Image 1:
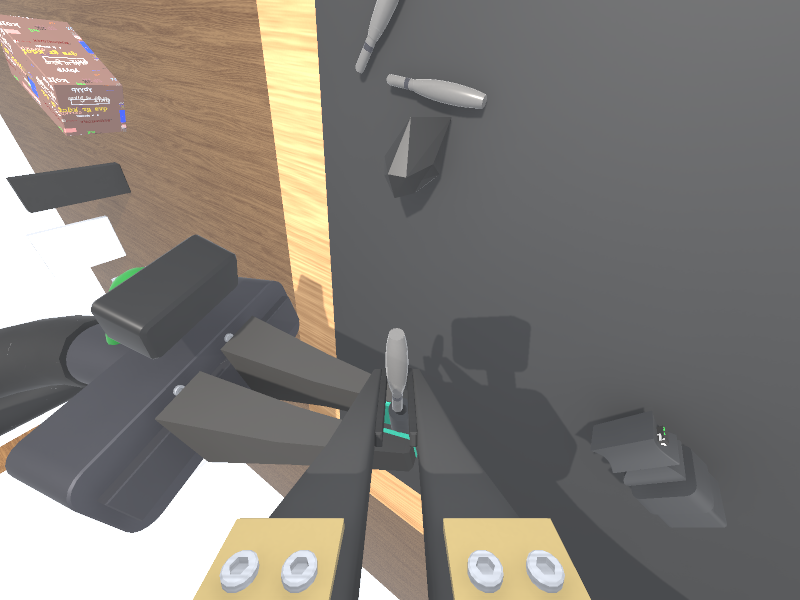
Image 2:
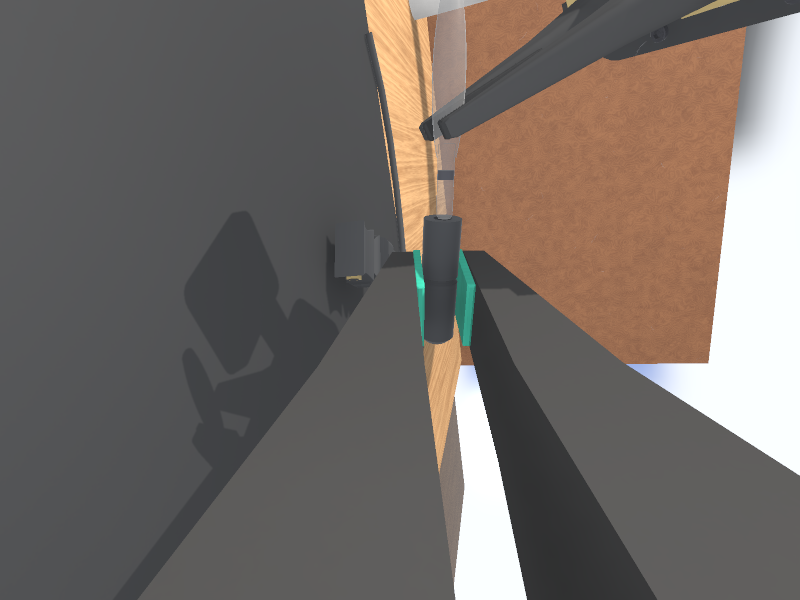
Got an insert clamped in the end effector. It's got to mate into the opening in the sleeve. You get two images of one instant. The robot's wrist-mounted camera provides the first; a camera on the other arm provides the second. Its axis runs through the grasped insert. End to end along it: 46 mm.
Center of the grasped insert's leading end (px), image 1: [397, 408]
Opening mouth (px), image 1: [400, 409]
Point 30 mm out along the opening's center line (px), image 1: [396, 366]
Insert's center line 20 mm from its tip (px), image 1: [397, 381]
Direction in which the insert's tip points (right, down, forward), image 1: [0.00, 0.72, 0.69]
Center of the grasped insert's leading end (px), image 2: [444, 218]
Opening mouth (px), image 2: [442, 218]
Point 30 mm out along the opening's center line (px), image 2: [450, 84]
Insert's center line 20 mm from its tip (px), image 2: [447, 131]
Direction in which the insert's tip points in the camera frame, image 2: [0.01, 0.93, 0.36]
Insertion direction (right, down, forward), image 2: [-0.01, 0.92, 0.40]
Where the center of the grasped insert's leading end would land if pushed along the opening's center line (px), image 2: [444, 219]
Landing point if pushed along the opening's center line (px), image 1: [397, 408]
